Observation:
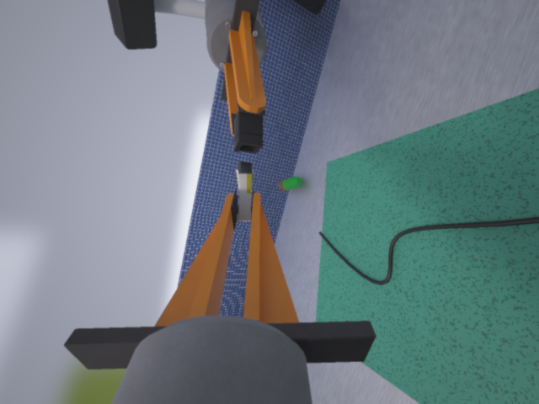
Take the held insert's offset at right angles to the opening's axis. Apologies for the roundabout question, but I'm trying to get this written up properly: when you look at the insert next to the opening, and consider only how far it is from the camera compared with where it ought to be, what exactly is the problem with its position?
It's too far from the camera

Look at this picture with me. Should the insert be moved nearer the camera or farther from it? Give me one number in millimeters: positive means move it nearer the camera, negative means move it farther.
+11.2 mm

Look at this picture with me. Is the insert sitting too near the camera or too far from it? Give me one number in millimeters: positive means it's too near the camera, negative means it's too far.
-11.2 mm

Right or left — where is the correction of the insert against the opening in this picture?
Right

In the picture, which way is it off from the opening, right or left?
left

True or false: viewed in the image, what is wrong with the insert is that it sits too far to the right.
False
